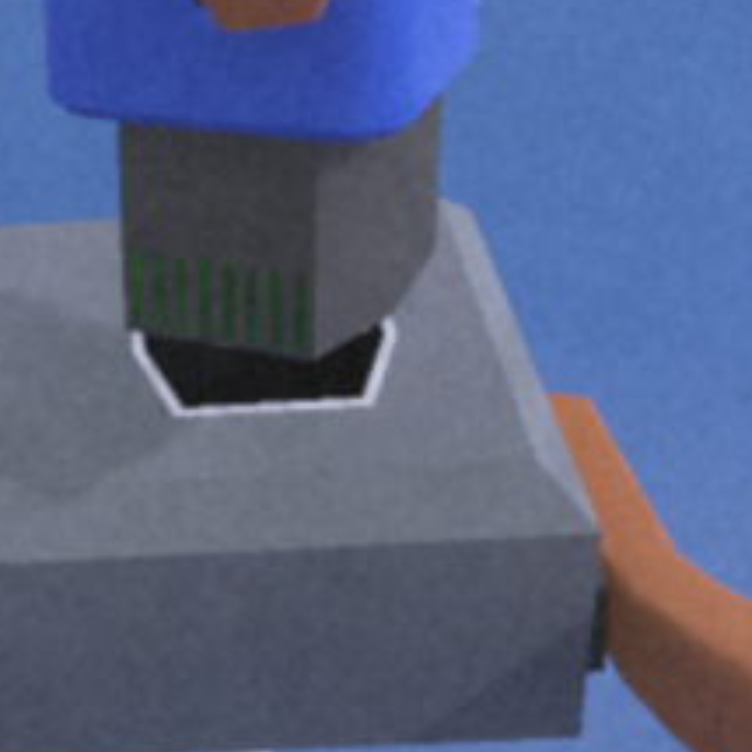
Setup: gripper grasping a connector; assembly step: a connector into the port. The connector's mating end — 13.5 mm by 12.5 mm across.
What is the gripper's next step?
Swing the connector's tail end 9° toward the camera, pivoting on its tip. Roll it 24° counterclockwise, as seen from its tail end. Shift the connector 9 mm away from the camera. Then slide it straight in.
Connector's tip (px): x=268, y=289
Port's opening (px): x=261, y=328
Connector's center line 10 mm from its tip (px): x=267, y=83
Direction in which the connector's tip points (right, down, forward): [0.05, 0.93, 0.36]
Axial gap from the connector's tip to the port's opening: 8 mm
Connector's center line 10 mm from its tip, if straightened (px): x=261, y=95
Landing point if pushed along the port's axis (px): x=272, y=432
